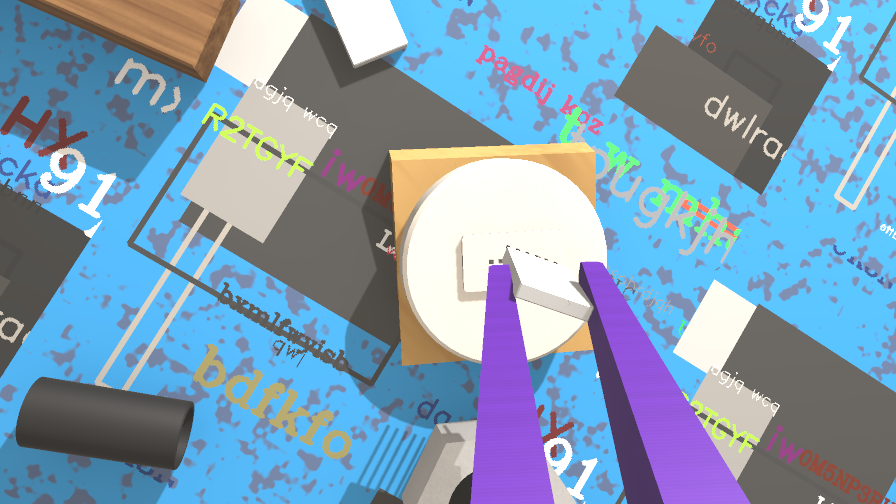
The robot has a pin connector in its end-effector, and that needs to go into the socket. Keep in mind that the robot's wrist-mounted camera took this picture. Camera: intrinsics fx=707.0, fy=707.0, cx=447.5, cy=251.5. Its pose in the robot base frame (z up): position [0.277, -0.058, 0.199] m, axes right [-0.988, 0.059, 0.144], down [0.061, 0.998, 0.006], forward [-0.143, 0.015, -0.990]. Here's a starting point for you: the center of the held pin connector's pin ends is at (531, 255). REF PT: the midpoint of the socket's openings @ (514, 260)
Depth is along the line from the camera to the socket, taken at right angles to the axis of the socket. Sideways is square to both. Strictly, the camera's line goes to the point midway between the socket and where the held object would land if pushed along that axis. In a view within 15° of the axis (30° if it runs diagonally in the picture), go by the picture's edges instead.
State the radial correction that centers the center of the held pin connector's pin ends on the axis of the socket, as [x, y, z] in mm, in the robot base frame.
[1.6, 3.0, -0.4]
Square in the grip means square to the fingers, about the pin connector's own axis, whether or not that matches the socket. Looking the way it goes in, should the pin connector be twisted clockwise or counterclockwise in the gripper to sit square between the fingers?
It should be twisted counterclockwise in the gripper.
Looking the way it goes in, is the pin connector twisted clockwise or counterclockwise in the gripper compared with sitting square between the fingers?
It's twisted clockwise in the gripper.
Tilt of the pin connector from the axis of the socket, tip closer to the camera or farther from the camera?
farther
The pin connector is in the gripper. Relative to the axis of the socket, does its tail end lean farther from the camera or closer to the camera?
closer
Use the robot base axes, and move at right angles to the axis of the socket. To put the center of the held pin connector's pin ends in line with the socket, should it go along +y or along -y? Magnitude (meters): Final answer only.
0.0030 m +y
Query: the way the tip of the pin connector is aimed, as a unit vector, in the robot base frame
[-0.13, -0.27, -0.95]
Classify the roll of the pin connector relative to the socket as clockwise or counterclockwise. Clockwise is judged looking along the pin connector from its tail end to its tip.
clockwise
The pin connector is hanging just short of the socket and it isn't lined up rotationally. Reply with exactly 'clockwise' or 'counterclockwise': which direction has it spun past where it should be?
clockwise
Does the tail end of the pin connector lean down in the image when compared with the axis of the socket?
yes
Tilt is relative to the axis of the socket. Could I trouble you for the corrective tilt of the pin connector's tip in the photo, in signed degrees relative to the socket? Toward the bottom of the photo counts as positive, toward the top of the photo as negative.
+10.7°
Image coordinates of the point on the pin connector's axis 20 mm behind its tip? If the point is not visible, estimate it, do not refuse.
(544, 280)
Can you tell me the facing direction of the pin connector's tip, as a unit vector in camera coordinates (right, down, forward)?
[-0.03, -0.28, 0.96]
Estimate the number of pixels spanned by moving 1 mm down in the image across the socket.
3.8
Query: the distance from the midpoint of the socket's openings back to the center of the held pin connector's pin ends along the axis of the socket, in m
0.0109
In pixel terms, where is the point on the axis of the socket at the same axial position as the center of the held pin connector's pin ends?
(525, 267)
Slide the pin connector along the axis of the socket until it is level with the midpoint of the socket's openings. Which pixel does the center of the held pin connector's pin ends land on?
(520, 249)
